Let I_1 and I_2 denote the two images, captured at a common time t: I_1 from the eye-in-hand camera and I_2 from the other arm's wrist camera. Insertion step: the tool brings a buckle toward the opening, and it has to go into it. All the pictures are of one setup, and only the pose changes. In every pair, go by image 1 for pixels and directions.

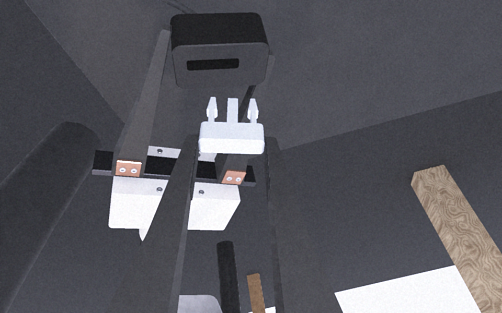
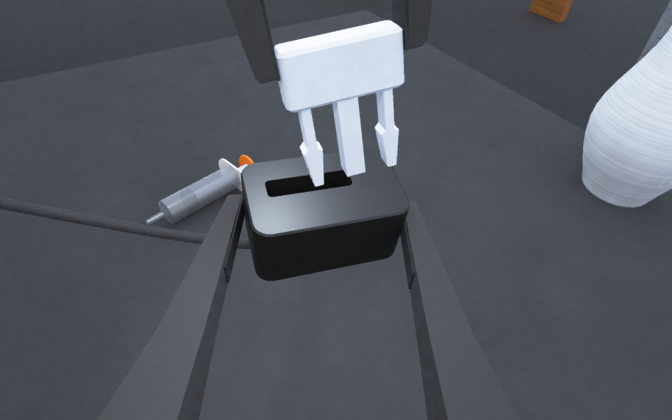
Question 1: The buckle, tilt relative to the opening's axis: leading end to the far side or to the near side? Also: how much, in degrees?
16° to the far side
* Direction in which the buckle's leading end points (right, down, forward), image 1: [-0.02, -0.69, 0.73]
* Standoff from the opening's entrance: 17.8 mm

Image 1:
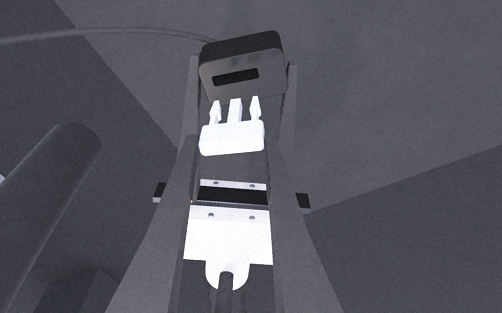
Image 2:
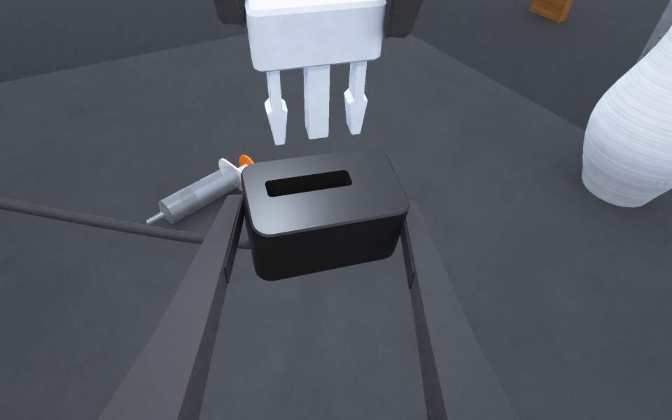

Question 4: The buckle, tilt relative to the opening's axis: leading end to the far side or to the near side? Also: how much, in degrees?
1° to the far side
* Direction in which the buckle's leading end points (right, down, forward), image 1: [0.04, -0.68, 0.74]
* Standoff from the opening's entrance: 25.1 mm

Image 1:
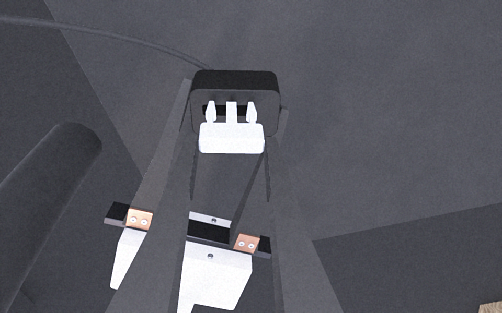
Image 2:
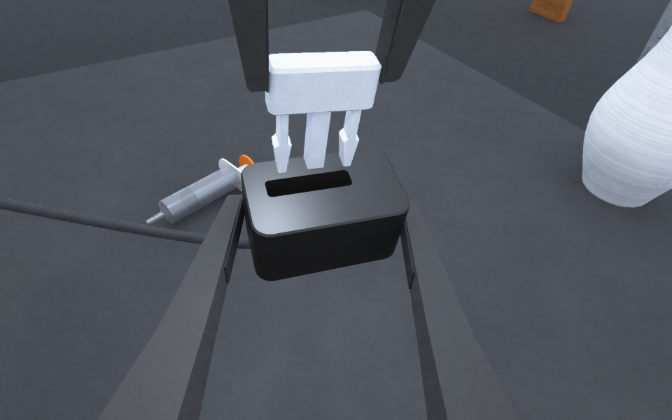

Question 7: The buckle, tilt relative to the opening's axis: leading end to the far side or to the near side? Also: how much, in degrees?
0°
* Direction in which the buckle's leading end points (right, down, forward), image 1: [-0.05, -0.63, 0.78]
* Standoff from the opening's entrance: 4.1 mm

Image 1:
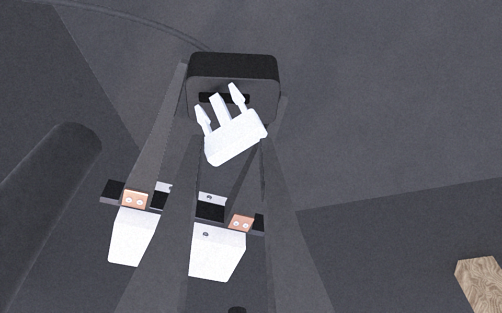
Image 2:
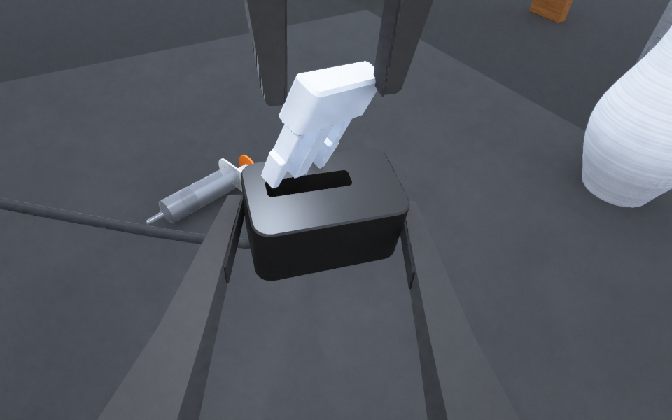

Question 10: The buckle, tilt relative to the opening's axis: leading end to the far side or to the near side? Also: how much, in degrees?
2° to the near side
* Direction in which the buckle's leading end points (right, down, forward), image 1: [-0.34, -0.74, 0.58]
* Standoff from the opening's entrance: 4.1 mm

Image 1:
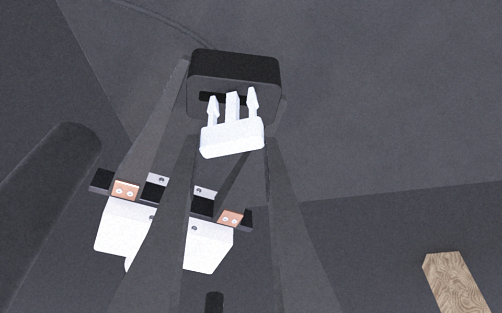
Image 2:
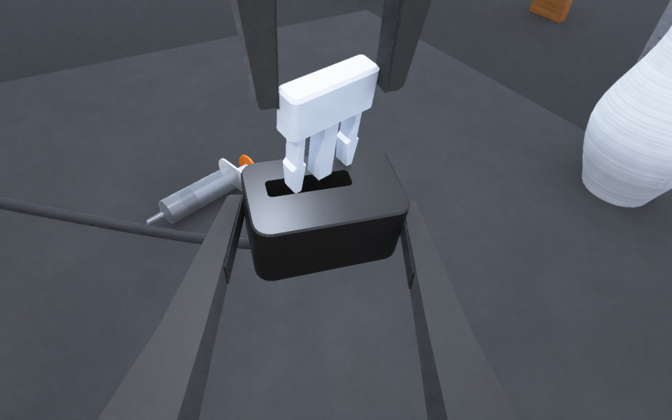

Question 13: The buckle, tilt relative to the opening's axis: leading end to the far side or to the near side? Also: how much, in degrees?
2° to the near side
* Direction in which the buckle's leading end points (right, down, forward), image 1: [-0.01, -0.78, 0.62]
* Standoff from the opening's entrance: 0.9 mm
